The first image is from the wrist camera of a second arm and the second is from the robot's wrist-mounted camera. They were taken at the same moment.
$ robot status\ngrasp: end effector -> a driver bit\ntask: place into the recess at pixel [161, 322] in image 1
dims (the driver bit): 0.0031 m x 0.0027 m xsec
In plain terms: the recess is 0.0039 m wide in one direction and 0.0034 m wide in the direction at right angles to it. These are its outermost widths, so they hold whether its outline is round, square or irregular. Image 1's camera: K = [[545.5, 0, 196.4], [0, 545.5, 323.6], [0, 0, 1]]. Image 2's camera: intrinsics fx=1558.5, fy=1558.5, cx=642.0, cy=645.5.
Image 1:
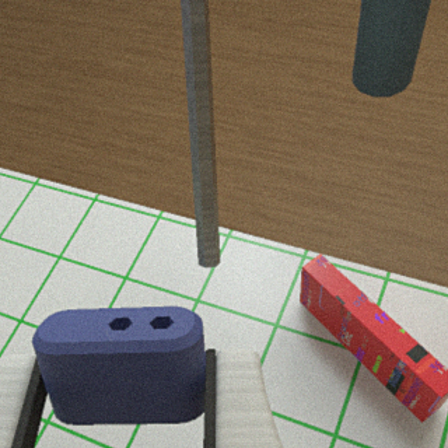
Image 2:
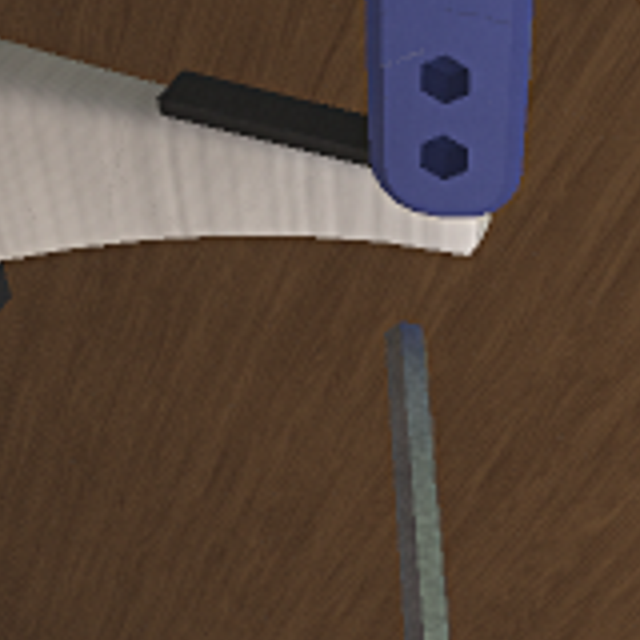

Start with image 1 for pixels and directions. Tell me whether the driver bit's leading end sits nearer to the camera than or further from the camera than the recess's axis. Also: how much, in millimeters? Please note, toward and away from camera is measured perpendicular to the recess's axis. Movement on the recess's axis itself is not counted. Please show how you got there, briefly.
Image 1: leading end at (209, 264), recess at (161, 322)
Image 2: leading end at (405, 335), recess at (443, 157)
Let g be the gap along the axis, d the offset away from image 1's camera, and s the offset to the right in image 1
s ≈ 7.7 mm
In image 1 it looks 6.9 mm out along the axis: 0.82 g + 0.57 d - 0.03 s = 6.9
In image 2 it looks -1.1 mm across the axis (right is positive): 0.97 d + 0.22 s = -1.1
Solving: g = 10.7 mm, d = -2.9 mm
Final answer: Nearer, 2.9 mm

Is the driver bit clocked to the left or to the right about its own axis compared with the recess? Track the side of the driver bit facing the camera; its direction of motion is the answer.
Right

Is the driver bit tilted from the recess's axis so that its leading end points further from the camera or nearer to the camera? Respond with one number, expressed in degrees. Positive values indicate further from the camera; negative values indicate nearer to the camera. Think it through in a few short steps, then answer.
Leading end at (209, 264)
20 mm back along its center line: (200, 107)
If it were straight, that would be at (198, 112)
The difference has a component of 6.3 px further from the camera
At about 2.25 px/mm, that's 6.3 / 2.25 = 2.8 mm
Its tail end leans asin(2.8 / 20) = 8° that way, so its leading end points nearer to the camera
Final answer: -8
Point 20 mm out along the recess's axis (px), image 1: (144, 197)
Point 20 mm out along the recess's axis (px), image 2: (420, 336)
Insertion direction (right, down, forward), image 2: [0.00, -0.78, 0.62]
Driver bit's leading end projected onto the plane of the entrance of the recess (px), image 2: (418, 244)
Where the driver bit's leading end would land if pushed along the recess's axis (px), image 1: (214, 328)

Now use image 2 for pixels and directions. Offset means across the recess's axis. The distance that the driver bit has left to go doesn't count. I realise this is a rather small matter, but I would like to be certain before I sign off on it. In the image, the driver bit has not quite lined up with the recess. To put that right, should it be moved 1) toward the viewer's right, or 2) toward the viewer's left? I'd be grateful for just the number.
1

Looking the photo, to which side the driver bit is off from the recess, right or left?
Left
